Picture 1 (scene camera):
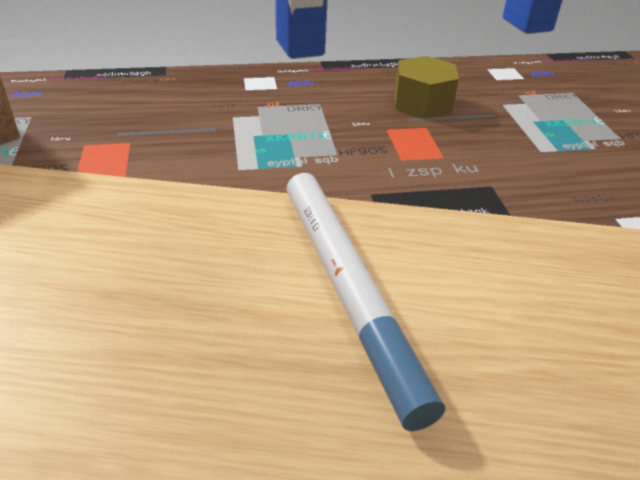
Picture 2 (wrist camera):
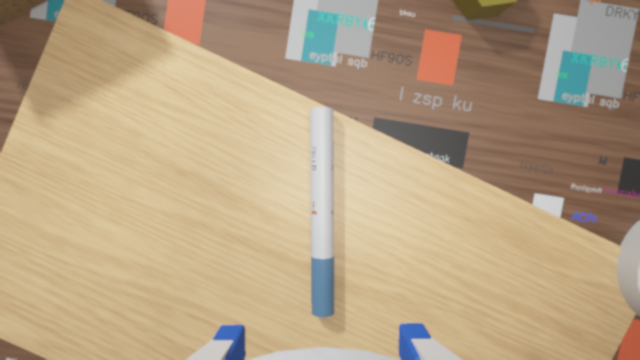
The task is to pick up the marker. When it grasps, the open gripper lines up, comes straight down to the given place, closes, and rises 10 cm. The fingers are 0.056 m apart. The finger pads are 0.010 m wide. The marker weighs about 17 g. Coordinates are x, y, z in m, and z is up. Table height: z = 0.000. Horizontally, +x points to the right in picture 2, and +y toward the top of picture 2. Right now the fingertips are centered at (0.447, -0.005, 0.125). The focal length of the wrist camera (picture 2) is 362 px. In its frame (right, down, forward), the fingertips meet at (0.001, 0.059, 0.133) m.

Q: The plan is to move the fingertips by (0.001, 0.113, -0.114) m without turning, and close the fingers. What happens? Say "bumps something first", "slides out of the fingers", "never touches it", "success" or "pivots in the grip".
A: never touches it
